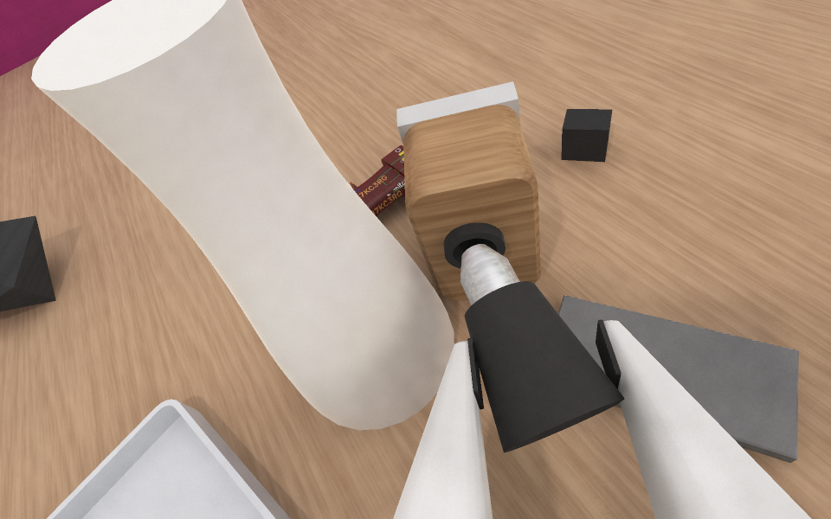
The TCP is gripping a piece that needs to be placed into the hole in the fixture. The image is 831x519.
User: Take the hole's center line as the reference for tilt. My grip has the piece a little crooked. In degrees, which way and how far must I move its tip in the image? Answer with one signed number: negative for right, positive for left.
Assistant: -17°
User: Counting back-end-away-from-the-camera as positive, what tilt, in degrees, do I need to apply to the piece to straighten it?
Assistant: -10 degrees
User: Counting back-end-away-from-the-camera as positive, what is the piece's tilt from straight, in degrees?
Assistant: 10 degrees
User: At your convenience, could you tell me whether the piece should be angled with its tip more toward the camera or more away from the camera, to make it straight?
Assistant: Away
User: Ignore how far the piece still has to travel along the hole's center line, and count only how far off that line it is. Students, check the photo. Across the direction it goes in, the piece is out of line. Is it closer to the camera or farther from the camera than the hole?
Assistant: Closer
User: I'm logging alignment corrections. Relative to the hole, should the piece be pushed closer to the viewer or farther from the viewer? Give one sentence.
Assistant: It should be pushed farther from the viewer.
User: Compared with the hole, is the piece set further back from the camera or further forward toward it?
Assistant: Further forward
